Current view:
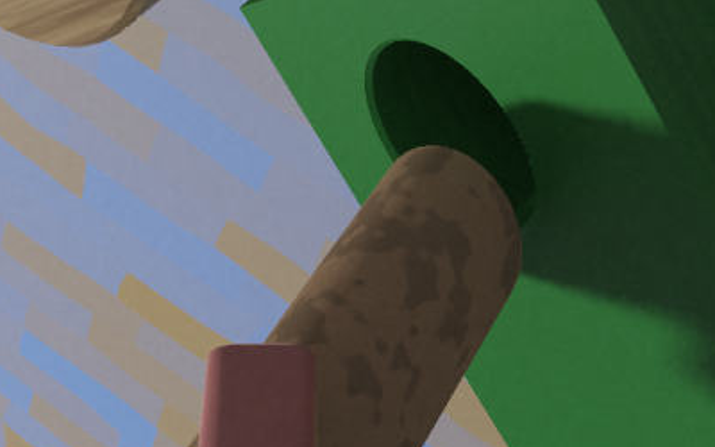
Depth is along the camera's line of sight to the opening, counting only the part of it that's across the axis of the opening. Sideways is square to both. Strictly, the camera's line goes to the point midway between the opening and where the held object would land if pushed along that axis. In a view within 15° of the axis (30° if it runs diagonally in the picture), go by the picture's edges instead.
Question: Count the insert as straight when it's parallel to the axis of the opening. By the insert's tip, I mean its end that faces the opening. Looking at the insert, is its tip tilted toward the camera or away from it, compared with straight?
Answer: toward
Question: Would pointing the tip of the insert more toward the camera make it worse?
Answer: Yes
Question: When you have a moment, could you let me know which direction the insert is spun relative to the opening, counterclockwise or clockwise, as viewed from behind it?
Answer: Clockwise
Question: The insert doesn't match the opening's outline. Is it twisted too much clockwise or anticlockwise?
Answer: clockwise
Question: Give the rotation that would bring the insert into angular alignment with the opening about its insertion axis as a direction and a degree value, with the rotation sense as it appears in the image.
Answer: anticlockwise 38 deg
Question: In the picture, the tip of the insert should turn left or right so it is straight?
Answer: right
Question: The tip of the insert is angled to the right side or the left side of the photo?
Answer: It is angled to the left side.
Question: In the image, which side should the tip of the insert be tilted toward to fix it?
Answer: Right
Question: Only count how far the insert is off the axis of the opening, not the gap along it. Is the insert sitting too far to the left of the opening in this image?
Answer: No
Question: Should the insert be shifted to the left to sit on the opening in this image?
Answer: Yes
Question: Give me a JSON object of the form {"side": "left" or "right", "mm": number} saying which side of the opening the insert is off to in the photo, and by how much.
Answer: {"side": "right", "mm": 4.4}
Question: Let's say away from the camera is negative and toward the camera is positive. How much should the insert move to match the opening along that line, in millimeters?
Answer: +1.3 mm
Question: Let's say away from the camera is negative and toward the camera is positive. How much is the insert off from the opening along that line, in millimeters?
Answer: -1.3 mm
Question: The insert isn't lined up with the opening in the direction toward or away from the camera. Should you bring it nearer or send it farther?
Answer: Nearer
